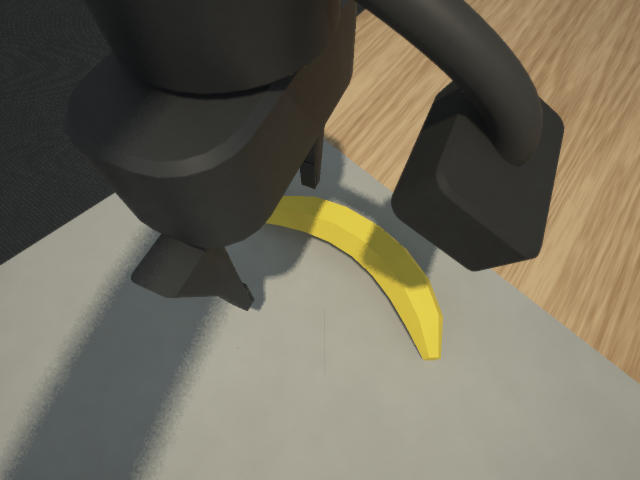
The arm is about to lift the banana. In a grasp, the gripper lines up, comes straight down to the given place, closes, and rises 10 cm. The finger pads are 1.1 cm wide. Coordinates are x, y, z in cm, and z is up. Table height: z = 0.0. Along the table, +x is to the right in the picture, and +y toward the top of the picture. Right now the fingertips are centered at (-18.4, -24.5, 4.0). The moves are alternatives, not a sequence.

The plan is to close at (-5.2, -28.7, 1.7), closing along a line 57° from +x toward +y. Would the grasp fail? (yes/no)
yes

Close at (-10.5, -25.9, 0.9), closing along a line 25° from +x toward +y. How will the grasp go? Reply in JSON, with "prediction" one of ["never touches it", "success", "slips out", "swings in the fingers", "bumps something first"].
{"prediction": "success"}

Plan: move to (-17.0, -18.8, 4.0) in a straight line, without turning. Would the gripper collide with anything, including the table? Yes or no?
No
